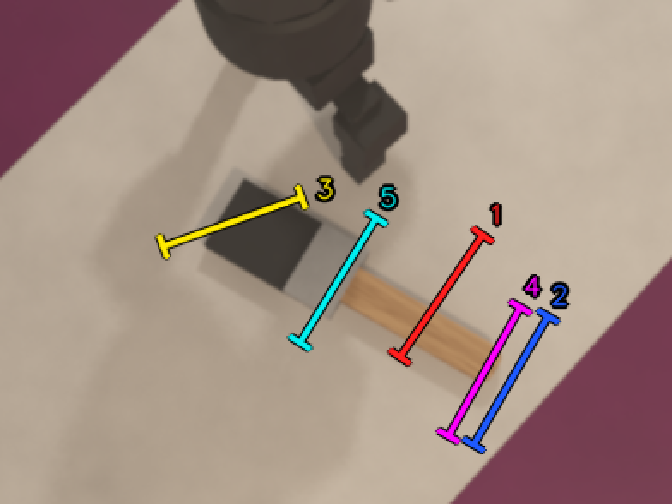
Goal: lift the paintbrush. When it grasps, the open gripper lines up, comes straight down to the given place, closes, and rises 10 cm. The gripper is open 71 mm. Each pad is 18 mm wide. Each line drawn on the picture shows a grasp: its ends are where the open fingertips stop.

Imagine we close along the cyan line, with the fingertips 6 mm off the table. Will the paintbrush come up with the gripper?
Yes.
